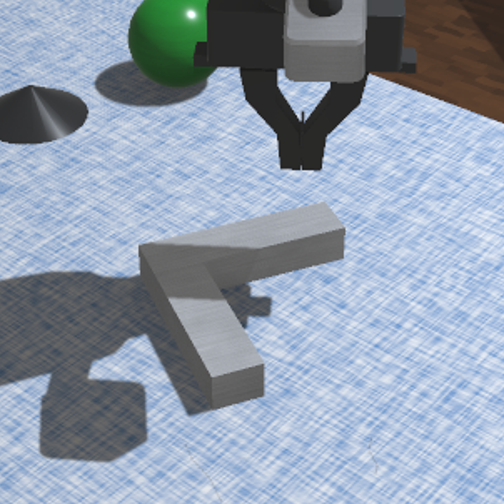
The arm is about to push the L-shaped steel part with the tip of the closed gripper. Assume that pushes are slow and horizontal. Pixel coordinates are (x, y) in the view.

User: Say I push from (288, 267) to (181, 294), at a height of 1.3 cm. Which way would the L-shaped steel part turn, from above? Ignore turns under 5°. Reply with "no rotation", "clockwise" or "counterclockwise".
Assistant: no rotation

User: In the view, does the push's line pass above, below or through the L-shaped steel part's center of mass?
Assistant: Through it

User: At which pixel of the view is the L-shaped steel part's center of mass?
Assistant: (227, 285)

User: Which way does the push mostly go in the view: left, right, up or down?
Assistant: left
